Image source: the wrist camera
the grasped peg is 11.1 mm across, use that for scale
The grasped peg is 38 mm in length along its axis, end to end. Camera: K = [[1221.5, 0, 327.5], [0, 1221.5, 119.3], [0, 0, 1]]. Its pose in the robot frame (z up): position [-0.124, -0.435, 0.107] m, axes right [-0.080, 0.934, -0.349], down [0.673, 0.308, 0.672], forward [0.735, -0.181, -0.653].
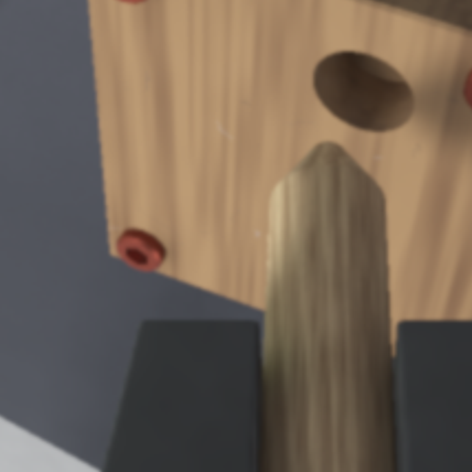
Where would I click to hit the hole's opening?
x=363, y=92

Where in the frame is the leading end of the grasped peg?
x=327, y=152

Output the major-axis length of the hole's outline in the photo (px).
108 px

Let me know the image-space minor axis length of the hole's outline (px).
73 px

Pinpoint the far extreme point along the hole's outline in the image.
x=347, y=124

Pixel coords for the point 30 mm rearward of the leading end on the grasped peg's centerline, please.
x=327, y=422

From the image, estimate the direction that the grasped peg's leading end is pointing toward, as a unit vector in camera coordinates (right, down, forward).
[0.00, -0.73, 0.69]

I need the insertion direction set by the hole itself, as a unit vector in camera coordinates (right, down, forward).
[0.35, -0.67, 0.65]

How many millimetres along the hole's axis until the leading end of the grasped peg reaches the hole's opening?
10 mm

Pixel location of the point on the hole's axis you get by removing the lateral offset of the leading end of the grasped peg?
x=330, y=158

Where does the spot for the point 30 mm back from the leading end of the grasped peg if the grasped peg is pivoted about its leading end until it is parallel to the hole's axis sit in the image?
x=202, y=399

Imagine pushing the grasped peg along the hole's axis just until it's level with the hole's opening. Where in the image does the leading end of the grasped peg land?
x=361, y=86

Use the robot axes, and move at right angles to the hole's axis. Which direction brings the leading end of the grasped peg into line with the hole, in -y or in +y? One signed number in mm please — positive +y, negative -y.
0

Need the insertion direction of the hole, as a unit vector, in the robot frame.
[0.00, 0.00, -1.00]

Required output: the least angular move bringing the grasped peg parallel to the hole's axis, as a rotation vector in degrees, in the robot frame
[20, 1, 0]

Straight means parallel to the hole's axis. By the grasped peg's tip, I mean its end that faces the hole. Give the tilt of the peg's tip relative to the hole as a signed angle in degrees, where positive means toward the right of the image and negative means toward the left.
-20°

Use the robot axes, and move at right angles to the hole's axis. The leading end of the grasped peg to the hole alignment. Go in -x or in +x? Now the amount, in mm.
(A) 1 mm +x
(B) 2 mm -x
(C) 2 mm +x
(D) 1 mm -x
A

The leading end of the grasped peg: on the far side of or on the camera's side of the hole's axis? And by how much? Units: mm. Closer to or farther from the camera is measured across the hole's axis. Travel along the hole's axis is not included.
camera's side, 1 mm

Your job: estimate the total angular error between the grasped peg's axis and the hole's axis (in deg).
20 deg
